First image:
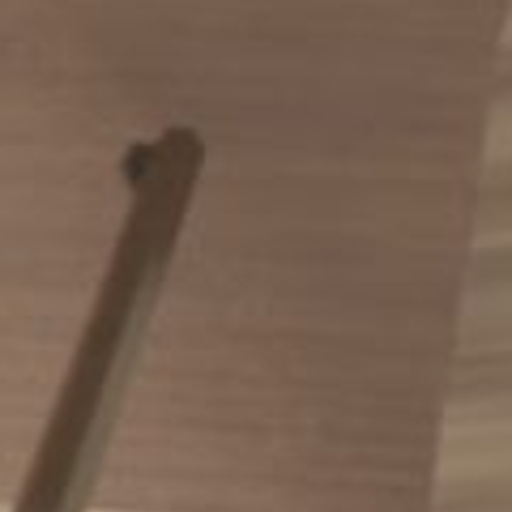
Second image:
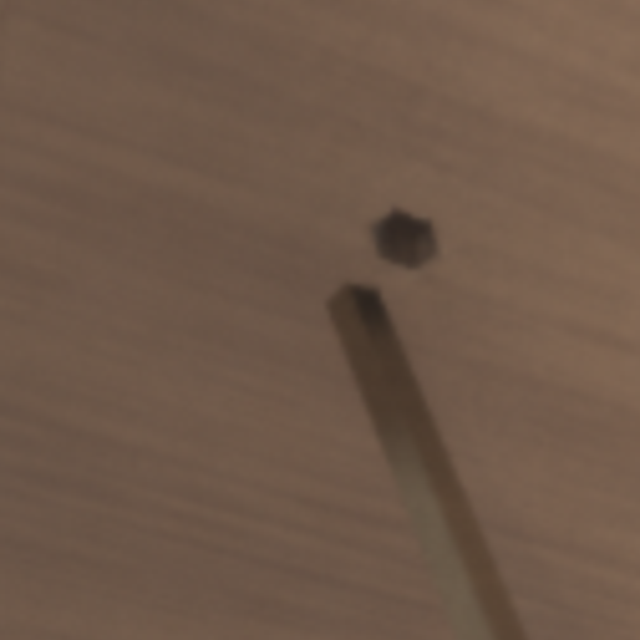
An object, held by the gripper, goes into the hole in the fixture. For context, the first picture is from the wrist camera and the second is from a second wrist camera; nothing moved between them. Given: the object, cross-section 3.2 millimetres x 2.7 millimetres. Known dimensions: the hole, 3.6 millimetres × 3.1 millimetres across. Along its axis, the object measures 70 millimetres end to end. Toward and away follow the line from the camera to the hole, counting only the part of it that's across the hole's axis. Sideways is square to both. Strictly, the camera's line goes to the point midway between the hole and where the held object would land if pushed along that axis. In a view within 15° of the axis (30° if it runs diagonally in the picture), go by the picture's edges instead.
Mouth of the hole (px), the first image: (149, 169)
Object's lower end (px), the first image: (181, 145)
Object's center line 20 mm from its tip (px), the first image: (109, 343)
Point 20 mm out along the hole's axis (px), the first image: (171, 332)
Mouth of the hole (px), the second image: (404, 243)
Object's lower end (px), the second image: (355, 307)
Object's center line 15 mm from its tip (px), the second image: (420, 464)
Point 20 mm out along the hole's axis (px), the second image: (377, 473)
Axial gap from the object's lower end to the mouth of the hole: 2.7 mm
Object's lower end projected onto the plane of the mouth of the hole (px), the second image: (359, 279)
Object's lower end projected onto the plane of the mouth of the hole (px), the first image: (177, 127)
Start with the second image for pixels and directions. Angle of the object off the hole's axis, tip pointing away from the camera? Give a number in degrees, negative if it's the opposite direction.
+6
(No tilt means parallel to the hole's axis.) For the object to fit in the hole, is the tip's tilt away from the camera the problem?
Yes
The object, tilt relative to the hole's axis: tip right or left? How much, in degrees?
15° left
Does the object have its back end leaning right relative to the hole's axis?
Yes
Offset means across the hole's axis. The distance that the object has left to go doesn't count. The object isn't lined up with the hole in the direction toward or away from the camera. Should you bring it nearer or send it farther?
Nearer
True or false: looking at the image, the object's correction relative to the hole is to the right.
True
